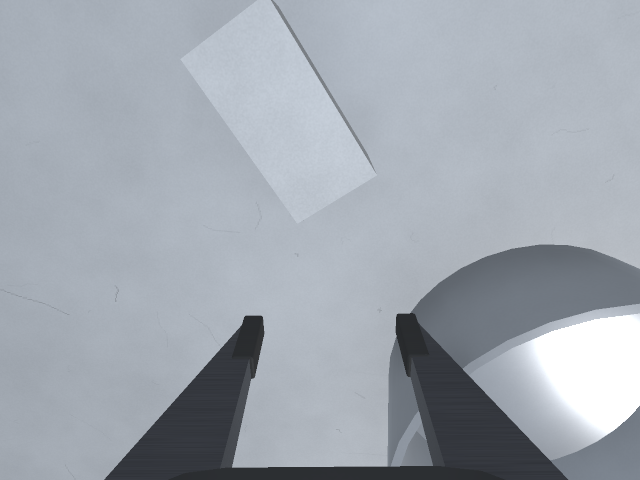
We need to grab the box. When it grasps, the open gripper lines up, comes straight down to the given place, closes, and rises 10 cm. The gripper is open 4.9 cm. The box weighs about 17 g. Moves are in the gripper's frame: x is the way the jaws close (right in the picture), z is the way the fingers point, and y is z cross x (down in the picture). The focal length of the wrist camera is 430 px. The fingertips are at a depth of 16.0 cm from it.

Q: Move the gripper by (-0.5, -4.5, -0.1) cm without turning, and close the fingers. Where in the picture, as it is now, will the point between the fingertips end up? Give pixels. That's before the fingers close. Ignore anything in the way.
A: (312, 209)

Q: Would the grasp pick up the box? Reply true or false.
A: false

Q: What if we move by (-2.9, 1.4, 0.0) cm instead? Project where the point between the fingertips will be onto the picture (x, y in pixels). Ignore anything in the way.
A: (255, 354)

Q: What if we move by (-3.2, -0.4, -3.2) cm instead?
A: (225, 375)

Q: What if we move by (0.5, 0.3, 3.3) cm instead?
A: (339, 287)

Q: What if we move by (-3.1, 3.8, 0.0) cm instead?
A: (254, 404)

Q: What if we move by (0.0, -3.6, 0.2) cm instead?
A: (328, 233)
